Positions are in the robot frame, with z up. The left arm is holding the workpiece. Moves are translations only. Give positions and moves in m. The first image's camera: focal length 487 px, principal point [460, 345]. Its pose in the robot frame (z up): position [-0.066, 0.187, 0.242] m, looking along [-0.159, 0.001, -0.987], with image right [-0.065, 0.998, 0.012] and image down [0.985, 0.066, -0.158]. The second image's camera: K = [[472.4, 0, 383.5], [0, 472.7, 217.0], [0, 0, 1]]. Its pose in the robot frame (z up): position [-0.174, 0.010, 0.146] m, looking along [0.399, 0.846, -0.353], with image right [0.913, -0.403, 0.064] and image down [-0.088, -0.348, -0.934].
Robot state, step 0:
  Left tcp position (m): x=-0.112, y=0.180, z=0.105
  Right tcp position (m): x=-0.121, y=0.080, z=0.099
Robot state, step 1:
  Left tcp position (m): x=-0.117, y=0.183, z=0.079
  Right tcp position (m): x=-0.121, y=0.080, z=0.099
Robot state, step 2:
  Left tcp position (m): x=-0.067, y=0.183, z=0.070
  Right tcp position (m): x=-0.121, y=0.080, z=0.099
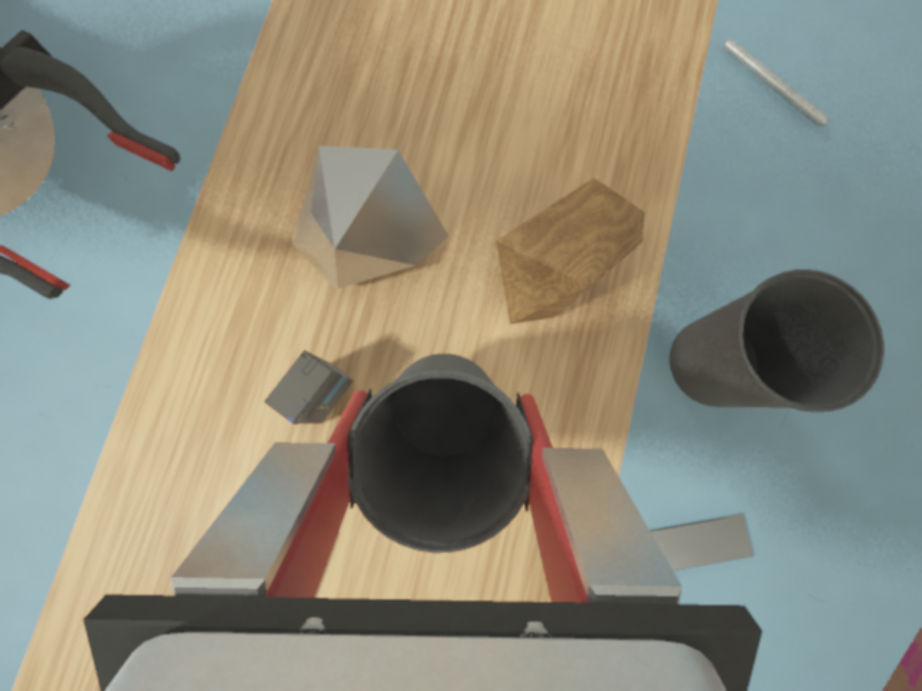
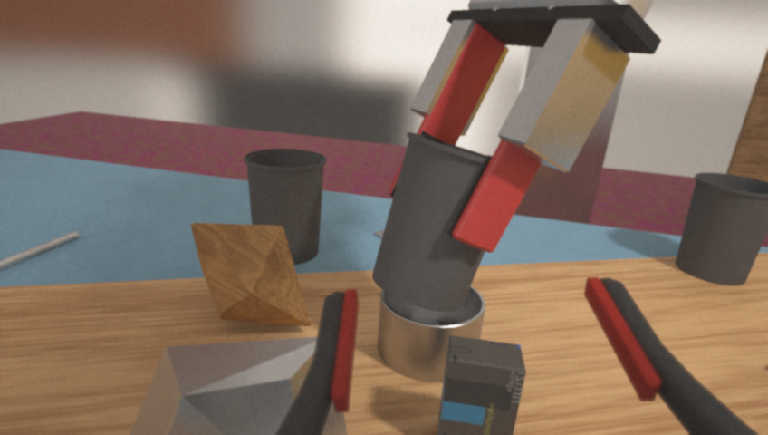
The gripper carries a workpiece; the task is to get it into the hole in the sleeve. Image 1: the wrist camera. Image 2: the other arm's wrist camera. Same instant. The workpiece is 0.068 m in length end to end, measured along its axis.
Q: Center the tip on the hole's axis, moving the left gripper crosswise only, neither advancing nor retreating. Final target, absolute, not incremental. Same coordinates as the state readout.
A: x=-0.058, y=0.183, z=0.070
